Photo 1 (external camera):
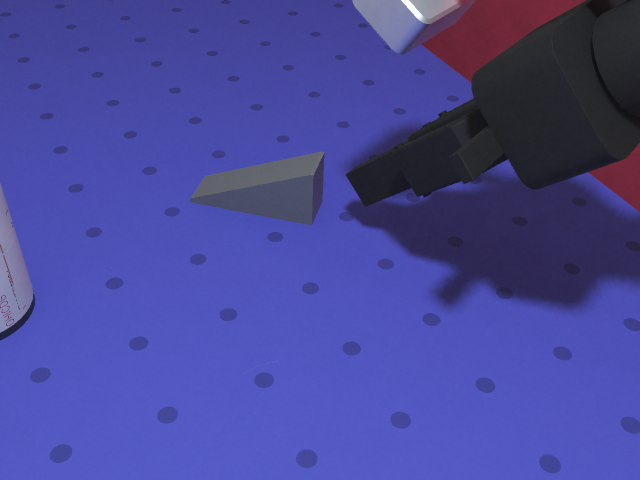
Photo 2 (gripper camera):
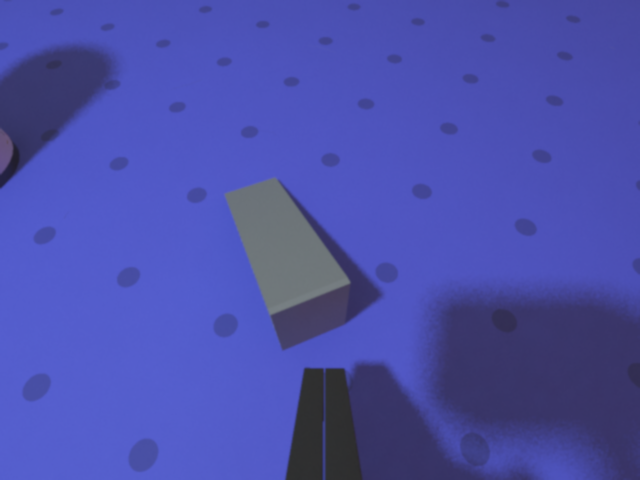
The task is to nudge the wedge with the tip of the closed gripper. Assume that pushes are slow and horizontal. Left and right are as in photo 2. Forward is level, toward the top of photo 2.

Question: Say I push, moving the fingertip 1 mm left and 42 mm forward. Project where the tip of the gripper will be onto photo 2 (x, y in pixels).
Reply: (321, 262)

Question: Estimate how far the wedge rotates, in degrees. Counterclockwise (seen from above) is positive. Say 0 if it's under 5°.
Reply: 11

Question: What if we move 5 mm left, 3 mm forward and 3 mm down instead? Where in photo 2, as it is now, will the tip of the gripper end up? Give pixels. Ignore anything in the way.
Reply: (304, 395)
